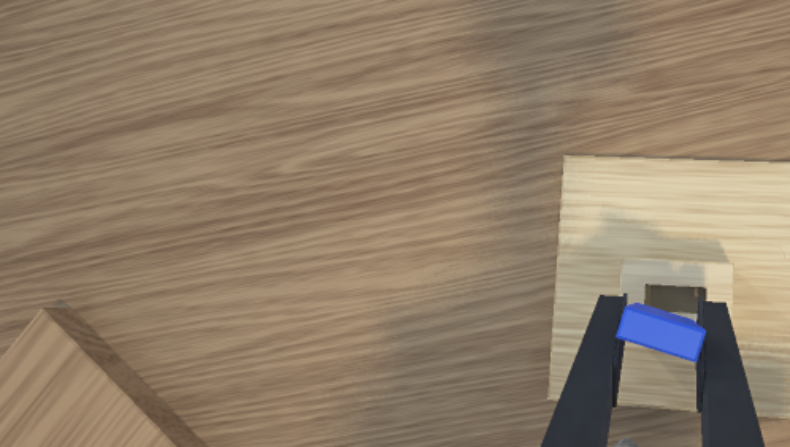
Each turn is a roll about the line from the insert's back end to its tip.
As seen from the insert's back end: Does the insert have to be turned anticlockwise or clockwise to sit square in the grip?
Anticlockwise
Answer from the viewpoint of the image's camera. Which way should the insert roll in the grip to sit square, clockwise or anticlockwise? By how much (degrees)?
Anticlockwise, 14 degrees
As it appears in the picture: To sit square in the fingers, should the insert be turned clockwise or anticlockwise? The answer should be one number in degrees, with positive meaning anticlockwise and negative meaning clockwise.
+14
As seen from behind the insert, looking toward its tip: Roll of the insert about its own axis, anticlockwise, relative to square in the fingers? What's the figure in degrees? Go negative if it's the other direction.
-14
